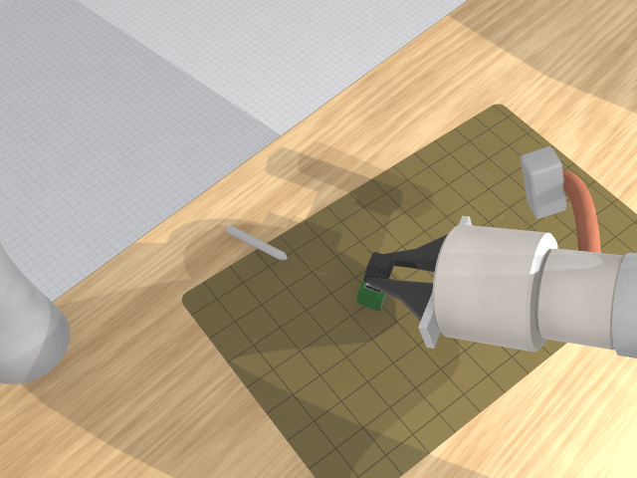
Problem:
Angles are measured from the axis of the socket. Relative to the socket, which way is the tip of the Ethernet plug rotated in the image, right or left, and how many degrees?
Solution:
Left, 3 degrees
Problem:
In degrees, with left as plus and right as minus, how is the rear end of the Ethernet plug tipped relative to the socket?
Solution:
-3°
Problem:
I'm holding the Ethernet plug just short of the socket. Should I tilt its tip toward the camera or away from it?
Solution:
Toward the camera.
